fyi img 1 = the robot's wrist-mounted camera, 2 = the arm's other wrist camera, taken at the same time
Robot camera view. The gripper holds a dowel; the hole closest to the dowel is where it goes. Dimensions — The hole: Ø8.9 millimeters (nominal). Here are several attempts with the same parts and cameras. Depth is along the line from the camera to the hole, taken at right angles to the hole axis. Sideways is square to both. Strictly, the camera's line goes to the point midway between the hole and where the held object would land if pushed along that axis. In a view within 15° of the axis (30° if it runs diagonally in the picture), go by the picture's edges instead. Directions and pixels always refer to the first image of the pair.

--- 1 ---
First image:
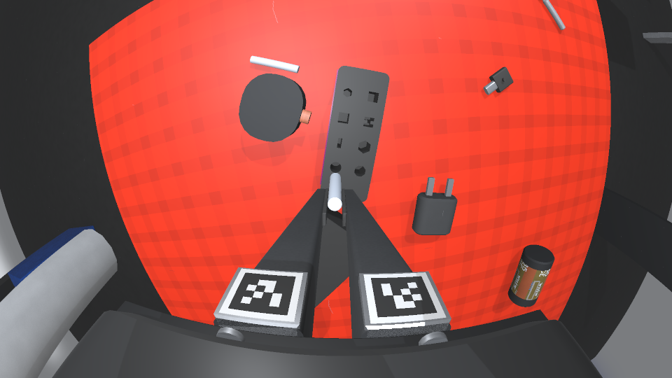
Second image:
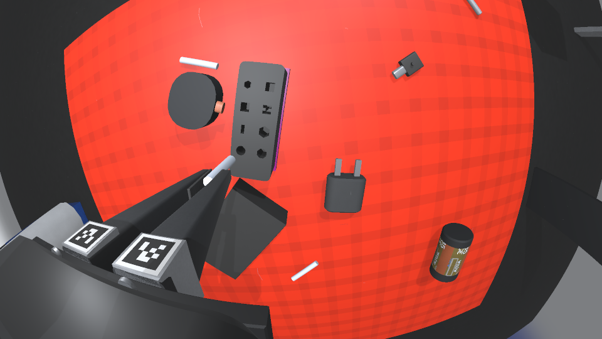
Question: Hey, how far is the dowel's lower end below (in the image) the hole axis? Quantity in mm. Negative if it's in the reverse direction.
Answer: 0
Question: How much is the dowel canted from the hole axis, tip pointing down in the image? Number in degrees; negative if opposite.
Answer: 0
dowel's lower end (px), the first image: (335, 177)
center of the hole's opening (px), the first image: (335, 167)

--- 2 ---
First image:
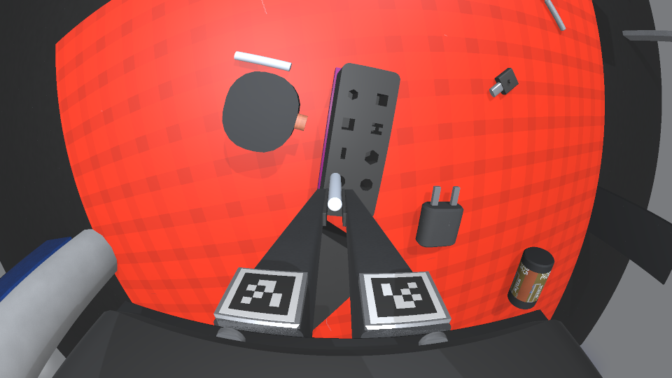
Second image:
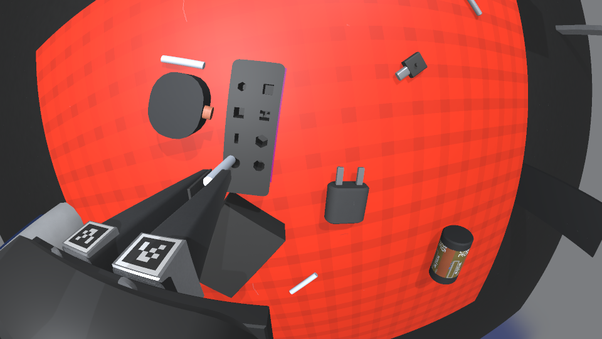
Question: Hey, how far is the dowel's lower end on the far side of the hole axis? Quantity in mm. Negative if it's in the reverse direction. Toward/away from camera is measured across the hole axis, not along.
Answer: -3
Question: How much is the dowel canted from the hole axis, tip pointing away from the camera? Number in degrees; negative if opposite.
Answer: 2
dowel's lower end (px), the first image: (335, 177)
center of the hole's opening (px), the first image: (338, 181)

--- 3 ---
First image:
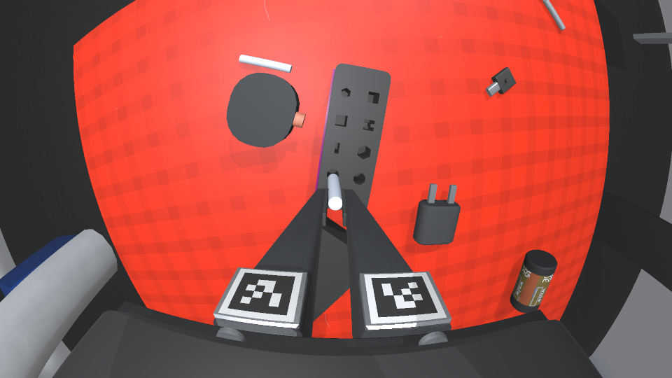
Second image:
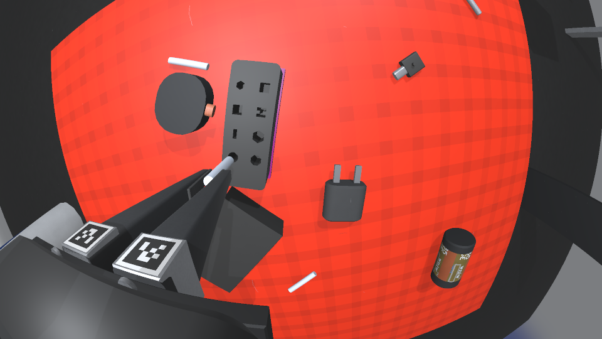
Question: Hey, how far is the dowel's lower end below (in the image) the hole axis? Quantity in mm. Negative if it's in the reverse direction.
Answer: 0
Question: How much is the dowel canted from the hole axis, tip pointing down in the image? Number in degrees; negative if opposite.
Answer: 0
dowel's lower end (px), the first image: (333, 178)
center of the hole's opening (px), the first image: (332, 175)

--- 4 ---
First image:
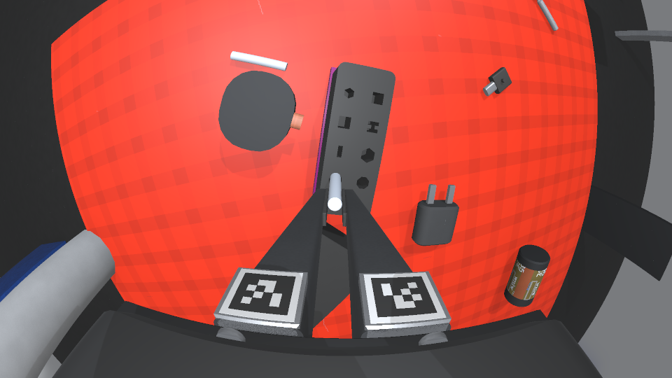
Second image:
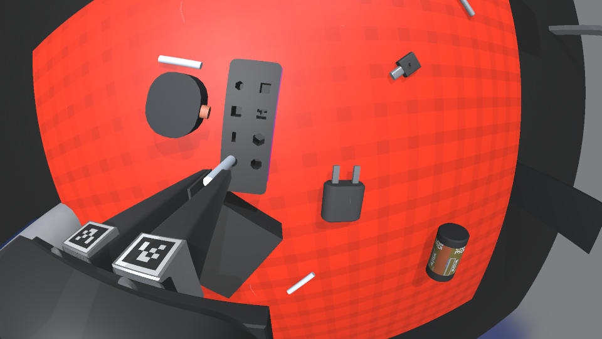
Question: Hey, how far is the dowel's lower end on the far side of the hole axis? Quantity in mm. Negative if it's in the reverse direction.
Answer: -2
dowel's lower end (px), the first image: (335, 177)
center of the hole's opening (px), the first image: (335, 179)

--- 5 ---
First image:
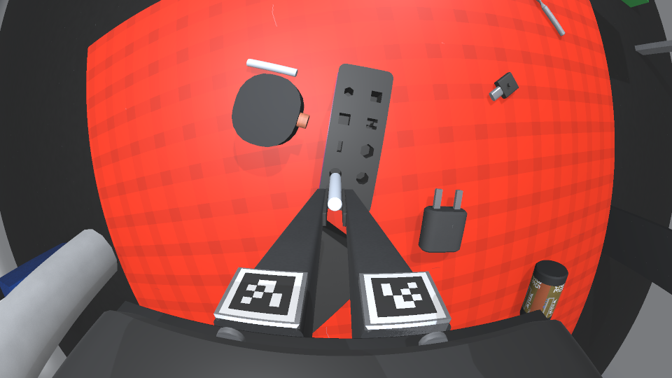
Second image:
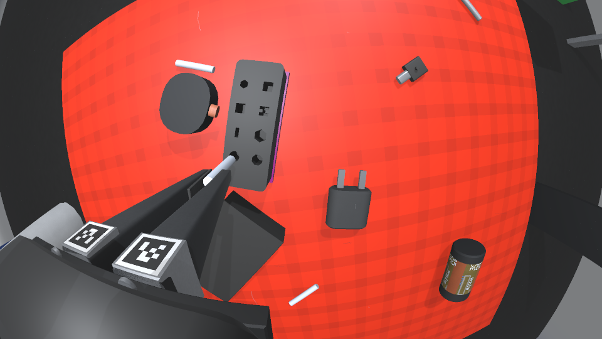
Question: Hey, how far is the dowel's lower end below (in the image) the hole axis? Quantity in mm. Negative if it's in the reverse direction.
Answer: 1
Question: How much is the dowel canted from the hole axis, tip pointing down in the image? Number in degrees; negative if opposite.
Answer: -7
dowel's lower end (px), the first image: (335, 177)
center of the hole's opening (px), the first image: (335, 174)
